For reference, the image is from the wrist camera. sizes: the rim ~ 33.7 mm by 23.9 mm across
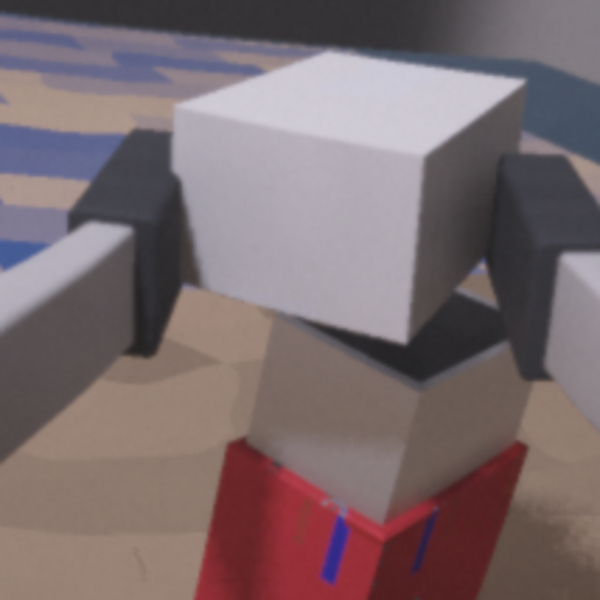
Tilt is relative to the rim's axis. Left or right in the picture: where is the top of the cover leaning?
Left
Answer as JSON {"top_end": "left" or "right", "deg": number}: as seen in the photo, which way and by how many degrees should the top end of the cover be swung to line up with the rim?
{"top_end": "right", "deg": 8}
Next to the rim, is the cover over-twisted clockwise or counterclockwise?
counterclockwise
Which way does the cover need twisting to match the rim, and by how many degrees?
Clockwise, 14°
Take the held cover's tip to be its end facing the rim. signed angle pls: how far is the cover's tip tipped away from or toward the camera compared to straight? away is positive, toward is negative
+2°
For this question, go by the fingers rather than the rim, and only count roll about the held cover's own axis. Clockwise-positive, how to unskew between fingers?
-24°
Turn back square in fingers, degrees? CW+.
-24°
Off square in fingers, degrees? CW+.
+24°
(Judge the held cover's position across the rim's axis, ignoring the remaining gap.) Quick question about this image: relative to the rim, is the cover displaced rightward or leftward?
It's displaced leftward.
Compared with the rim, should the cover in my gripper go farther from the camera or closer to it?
It should go farther from the camera.
